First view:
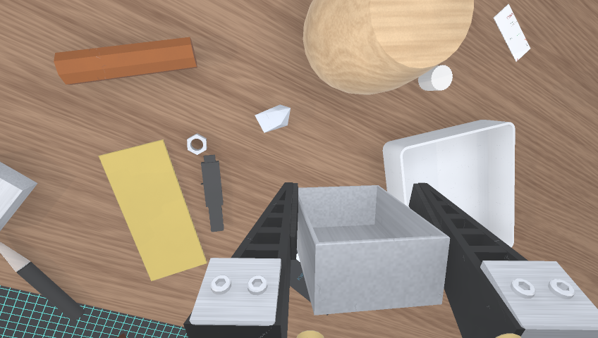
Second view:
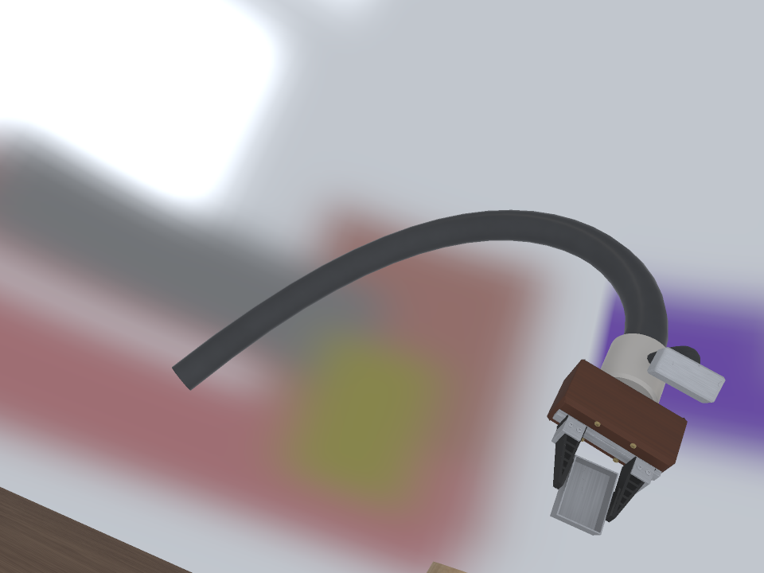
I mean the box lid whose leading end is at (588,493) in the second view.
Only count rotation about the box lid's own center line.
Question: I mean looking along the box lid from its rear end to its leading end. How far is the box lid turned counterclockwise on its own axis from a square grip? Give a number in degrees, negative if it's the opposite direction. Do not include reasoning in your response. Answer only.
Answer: -9
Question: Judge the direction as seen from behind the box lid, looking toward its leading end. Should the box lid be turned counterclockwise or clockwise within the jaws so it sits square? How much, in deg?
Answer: 9 degrees counterclockwise
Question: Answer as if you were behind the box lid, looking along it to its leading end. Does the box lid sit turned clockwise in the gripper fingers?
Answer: Yes
